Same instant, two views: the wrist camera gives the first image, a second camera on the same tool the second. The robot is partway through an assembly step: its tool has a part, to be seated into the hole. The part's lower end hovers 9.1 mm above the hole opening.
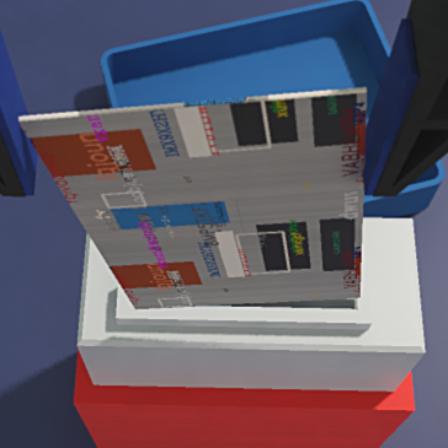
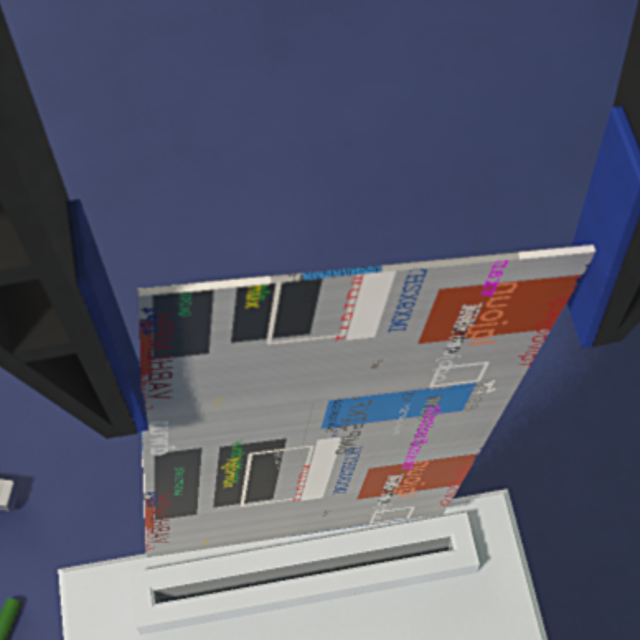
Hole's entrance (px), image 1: [243, 300]
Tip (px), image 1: [245, 302]
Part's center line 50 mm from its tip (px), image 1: [218, 209]
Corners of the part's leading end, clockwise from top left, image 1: [141, 306], [354, 294], [354, 298], [141, 309]
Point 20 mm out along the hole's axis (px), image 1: [247, 271]
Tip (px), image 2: [298, 533]
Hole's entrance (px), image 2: [304, 568]
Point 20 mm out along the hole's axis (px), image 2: [299, 531]
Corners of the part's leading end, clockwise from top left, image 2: [153, 552], [434, 511], [435, 515], [154, 557]
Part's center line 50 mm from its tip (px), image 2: [335, 409]
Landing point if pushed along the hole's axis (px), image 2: [301, 550]
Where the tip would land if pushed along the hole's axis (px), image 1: [244, 314]

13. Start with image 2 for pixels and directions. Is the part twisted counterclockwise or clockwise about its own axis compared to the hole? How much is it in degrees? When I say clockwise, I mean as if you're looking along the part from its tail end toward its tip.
Counterclockwise, 1°

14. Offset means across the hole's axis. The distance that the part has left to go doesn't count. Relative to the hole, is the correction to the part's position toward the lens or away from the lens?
Toward the lens
